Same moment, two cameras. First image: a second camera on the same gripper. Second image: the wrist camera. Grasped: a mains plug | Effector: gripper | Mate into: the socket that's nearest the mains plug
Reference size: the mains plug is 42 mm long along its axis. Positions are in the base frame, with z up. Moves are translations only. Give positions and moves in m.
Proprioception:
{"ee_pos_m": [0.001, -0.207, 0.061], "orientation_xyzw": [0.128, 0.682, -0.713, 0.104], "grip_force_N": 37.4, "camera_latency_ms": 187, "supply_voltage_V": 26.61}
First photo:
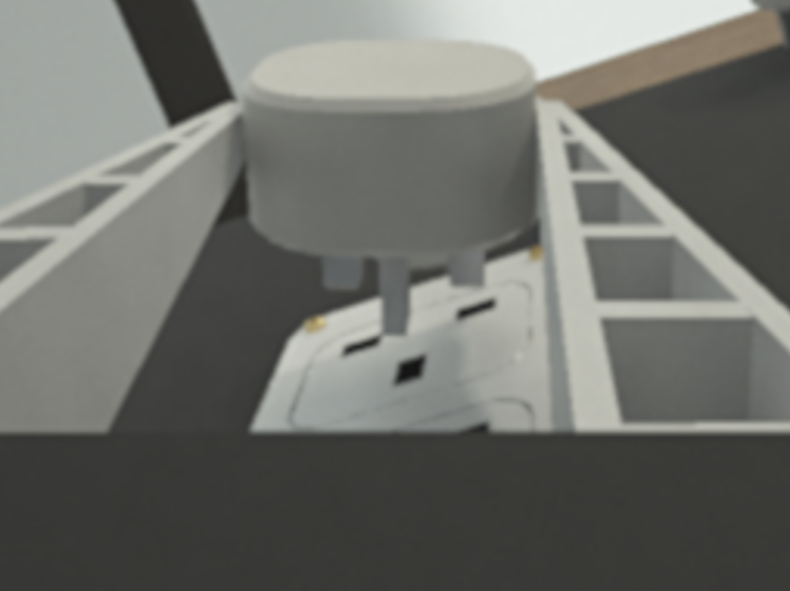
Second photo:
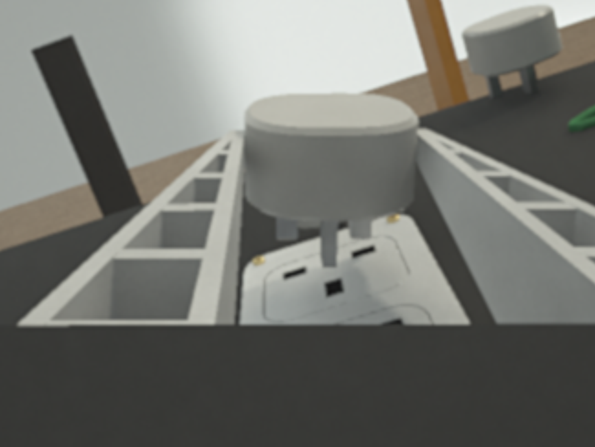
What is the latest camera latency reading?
187 ms
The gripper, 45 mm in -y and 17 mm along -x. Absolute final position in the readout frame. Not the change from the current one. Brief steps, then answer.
Now at [0.001, -0.207, 0.061]
Move by [-0.017, -0.045, 0.000]
x: 0.001 - 0.017 = -0.016
y: -0.207 - 0.045 = -0.252
z: 0.061 + 0.000 = 0.061
Answer: [-0.016, -0.252, 0.061]
